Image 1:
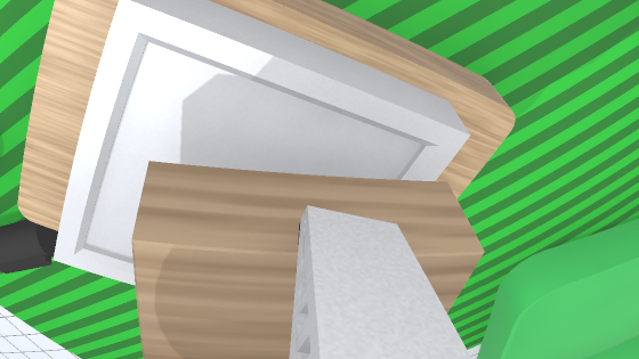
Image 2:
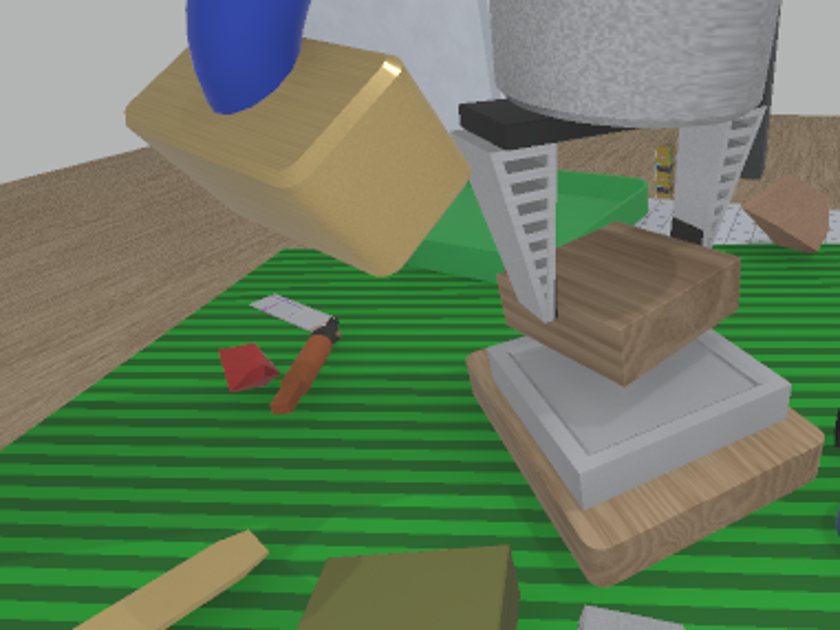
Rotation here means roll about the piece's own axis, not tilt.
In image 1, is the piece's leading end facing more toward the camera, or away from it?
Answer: Away
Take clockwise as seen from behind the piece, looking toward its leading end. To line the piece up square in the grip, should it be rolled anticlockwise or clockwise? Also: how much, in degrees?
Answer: 7° clockwise
